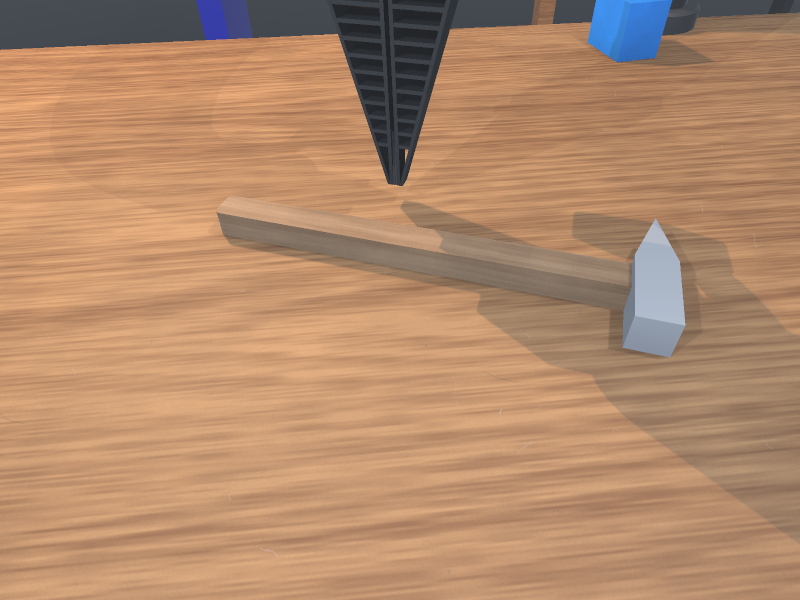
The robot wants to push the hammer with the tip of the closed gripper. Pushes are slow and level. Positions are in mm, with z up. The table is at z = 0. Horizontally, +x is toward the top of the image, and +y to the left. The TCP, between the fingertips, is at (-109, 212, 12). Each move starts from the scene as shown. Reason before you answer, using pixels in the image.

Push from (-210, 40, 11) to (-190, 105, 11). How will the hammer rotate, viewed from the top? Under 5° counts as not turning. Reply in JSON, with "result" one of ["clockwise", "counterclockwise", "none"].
Center of mass: (609, 283)
Path: (758, 291) to (608, 265)
Looking along the push, its line passes 12 mm right of the center of mass.
Pushing on the right turns it counterclockwise.
Answer: {"result": "counterclockwise"}

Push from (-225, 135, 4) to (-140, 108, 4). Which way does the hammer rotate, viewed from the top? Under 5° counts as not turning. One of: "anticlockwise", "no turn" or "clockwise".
Center of mass: (609, 283)
Path: (561, 326) to (576, 220)
Looking along the push, its line passes 19 mm left of the center of mass.
Pushing on the left turns it clockwise.
Answer: clockwise
